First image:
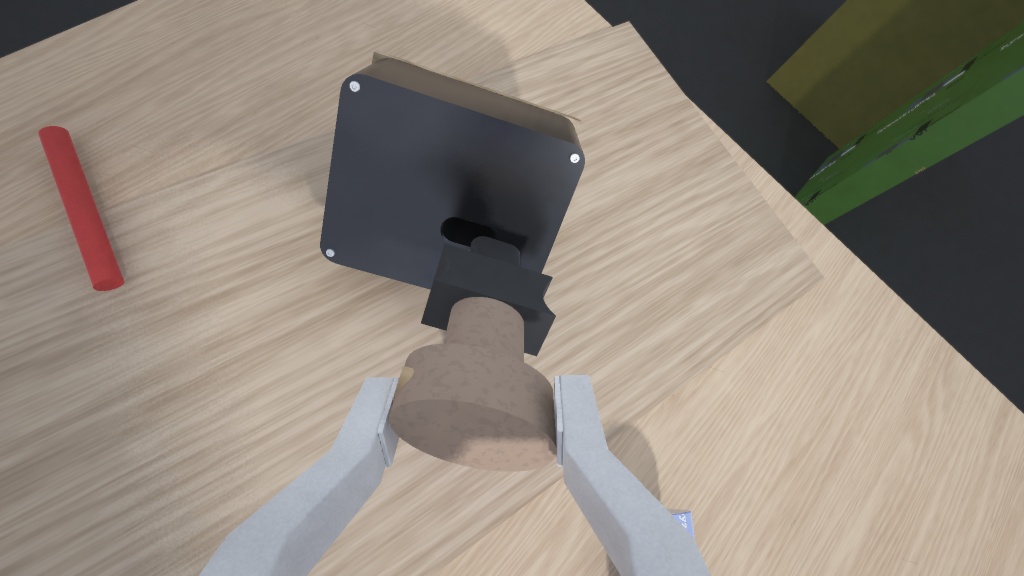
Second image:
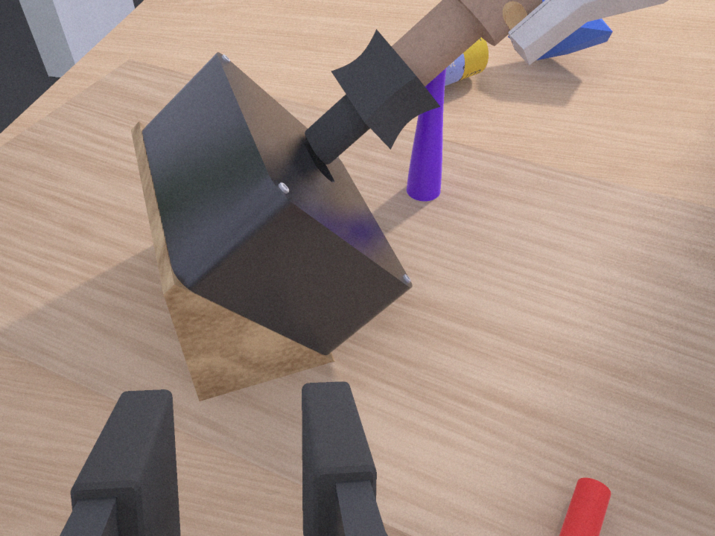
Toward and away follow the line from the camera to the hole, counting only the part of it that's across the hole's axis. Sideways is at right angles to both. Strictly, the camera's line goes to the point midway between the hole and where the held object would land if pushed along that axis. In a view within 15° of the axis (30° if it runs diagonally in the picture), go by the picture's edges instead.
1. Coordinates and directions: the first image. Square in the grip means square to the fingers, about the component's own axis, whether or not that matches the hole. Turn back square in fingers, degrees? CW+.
-21°
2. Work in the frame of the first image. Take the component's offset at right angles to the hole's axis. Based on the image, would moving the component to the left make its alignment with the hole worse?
No
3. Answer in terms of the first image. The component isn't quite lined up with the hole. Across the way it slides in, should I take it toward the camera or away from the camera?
toward
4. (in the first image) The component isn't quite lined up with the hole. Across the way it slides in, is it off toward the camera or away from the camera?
away
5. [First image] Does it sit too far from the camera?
Yes.
